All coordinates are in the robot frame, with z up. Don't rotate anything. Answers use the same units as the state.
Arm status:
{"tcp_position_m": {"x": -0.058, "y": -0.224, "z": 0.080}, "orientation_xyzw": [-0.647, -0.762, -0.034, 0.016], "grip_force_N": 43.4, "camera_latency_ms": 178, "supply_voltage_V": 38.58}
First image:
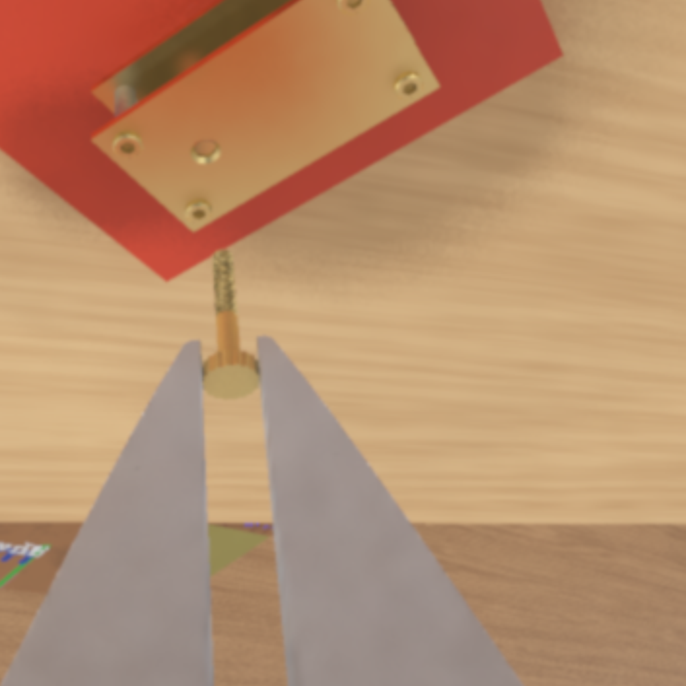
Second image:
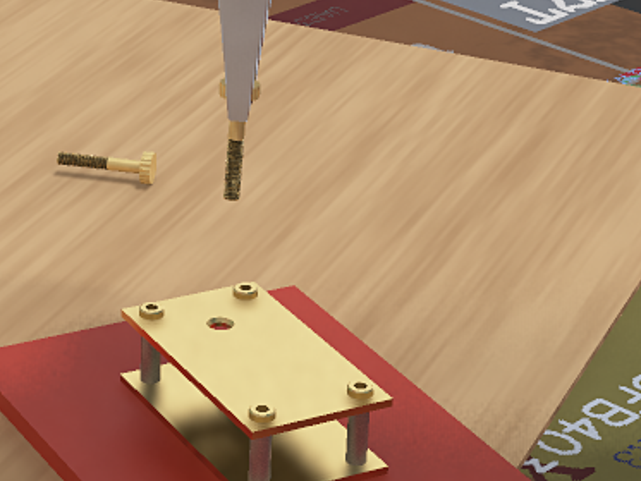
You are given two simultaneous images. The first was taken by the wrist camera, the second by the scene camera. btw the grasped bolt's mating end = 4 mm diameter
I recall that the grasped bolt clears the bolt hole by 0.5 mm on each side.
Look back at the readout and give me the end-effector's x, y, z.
{"x": -0.058, "y": -0.224, "z": 0.080}
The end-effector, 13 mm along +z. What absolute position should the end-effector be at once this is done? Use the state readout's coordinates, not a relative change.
{"x": -0.058, "y": -0.224, "z": 0.093}
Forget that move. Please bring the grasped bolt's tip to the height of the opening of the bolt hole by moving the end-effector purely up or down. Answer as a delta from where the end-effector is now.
{"x": 0.000, "y": 0.000, "z": -0.034}
